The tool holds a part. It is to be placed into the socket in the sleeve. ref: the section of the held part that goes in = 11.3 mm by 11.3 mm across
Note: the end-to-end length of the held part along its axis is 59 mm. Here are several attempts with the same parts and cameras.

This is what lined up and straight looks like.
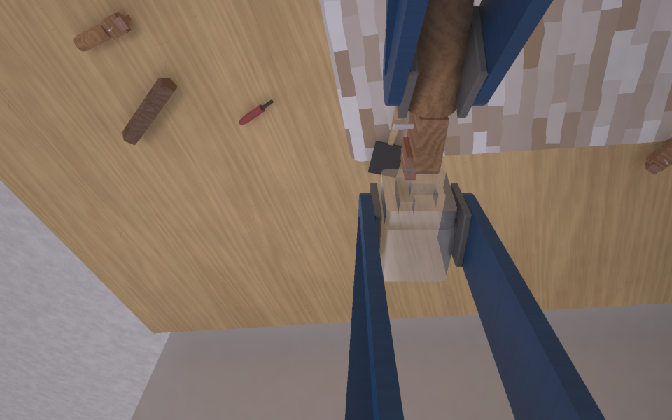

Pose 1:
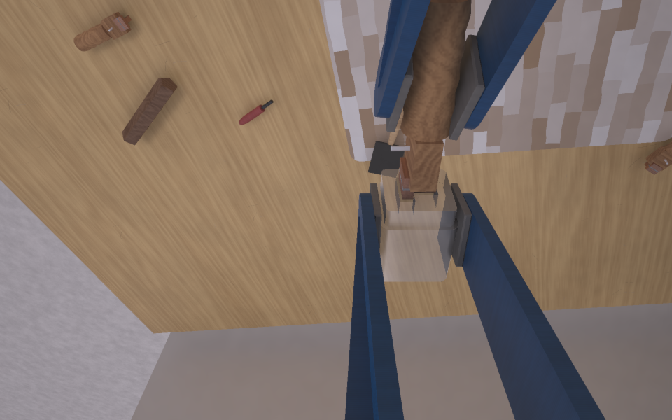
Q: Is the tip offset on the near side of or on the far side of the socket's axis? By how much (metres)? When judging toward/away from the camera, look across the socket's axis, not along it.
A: 0.0001 m to the near side

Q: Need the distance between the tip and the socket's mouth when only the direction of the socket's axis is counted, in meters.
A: 0.0002

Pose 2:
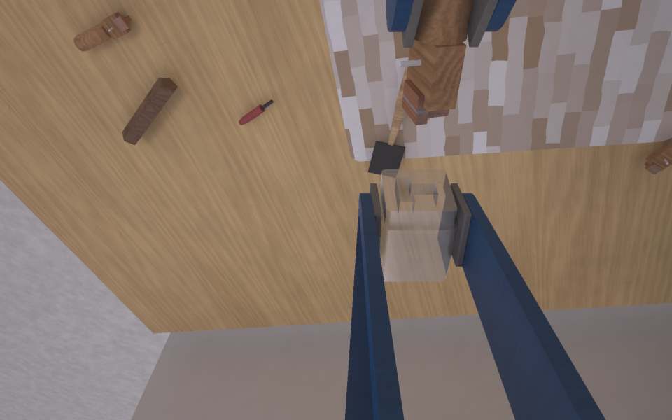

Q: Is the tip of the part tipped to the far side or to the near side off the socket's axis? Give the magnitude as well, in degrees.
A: 2° to the near side

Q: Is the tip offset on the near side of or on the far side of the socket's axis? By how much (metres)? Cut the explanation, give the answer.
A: 0.0002 m to the near side

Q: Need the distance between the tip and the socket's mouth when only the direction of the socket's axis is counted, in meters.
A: 0.0271

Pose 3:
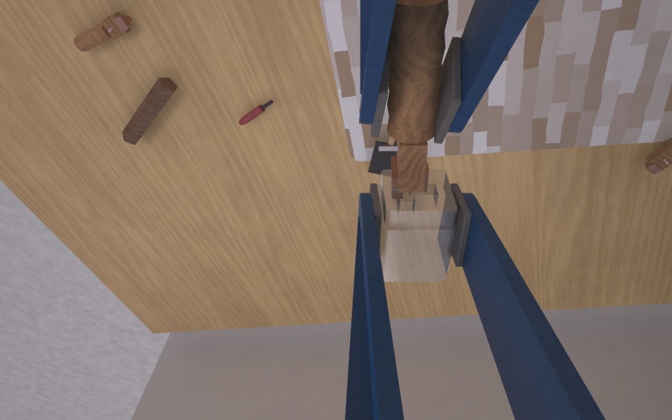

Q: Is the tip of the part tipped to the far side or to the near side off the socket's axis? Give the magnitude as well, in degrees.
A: 3° to the far side

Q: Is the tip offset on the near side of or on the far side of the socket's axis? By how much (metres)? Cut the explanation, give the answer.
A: 0.0009 m to the near side

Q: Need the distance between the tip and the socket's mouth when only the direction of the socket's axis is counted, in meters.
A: 0.0007

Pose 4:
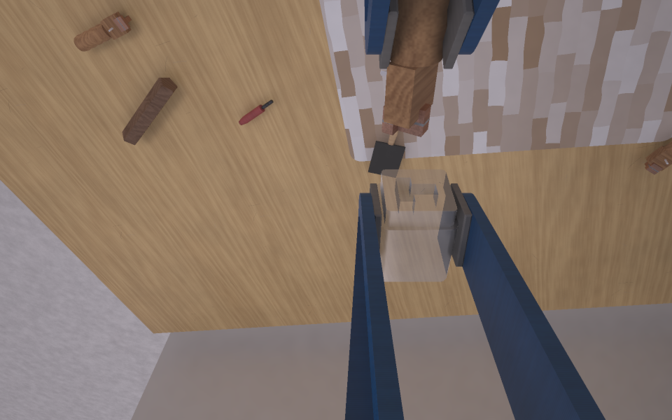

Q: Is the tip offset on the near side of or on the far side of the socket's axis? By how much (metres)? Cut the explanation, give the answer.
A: 0.0006 m to the far side

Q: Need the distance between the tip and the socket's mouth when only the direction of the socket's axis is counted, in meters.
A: 0.0212

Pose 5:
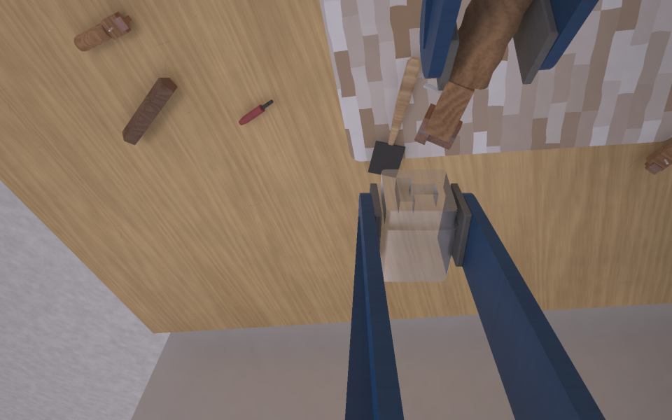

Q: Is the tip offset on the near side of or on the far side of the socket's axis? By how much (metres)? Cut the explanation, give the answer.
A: 0.0080 m to the far side

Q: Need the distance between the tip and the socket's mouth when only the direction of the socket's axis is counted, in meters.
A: 0.0140

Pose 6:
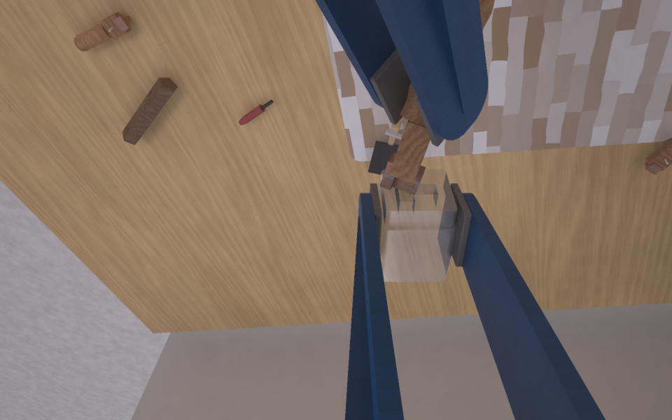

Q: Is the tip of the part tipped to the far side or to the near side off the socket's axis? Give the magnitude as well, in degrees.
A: 18° to the near side

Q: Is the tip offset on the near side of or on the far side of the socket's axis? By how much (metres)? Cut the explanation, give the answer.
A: 0.0028 m to the near side

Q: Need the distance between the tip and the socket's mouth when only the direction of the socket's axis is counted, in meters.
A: 0.0020

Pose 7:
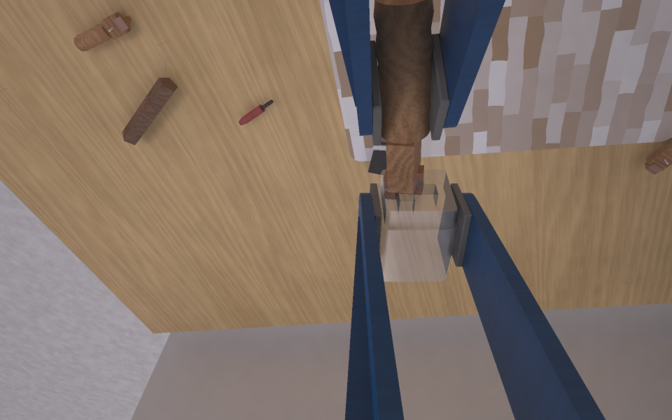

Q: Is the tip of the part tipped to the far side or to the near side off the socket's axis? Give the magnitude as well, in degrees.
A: 2° to the far side

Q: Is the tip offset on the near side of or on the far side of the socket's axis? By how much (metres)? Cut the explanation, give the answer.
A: 0.0023 m to the near side

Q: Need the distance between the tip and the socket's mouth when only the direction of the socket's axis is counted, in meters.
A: 0.0009
